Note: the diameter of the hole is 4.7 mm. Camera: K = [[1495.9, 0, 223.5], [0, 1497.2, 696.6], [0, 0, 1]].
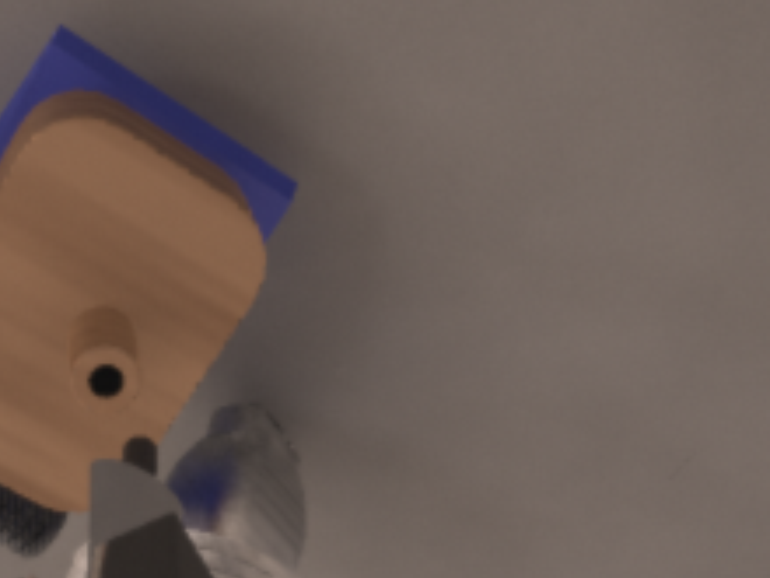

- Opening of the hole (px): (106, 381)
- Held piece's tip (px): (140, 451)
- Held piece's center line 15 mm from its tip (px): (134, 512)
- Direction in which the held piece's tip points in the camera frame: [0.00, -0.57, 0.82]
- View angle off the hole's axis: 21°
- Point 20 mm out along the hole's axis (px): (112, 444)
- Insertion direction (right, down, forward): [-0.10, -0.55, 0.83]
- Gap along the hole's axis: 24.9 mm
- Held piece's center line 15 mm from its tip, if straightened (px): (148, 508)
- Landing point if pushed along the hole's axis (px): (129, 372)
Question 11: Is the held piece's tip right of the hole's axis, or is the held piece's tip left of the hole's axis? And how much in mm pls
Right, 3.2 mm
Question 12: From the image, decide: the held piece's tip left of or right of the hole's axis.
Right
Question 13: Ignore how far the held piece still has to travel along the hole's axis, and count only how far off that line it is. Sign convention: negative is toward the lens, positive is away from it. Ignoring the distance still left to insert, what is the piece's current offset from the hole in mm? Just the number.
-0.9
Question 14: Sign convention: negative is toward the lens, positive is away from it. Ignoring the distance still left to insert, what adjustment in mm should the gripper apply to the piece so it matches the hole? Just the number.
0.9
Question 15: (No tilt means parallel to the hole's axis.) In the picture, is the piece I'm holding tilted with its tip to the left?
No
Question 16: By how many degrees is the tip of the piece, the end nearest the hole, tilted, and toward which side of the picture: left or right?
6° to the right
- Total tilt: 6°
